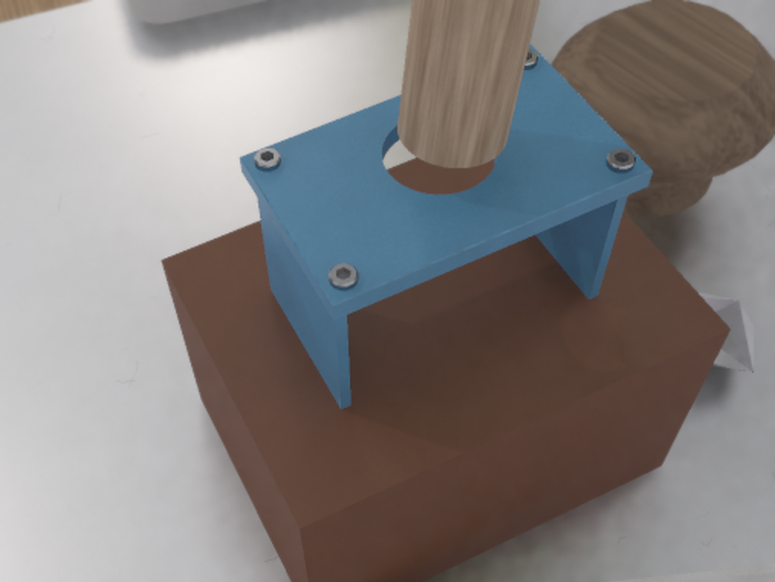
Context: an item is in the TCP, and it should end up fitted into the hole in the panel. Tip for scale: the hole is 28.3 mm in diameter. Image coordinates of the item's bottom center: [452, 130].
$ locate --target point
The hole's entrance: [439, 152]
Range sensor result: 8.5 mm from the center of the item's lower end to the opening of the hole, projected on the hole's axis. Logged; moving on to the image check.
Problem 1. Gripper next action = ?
Swing the item's rear end 4 degrees left and 4 degrees to the near side, pivoting on its bottom. Shift the item 3 mm left and 1 mm to the far side. Then push it straight in.
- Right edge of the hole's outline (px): [497, 154]
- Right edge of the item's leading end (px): [507, 136]
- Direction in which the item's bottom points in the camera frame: [0.00, 0.60, 0.80]
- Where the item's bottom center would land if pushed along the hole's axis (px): [450, 156]
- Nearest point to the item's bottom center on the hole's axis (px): [440, 126]
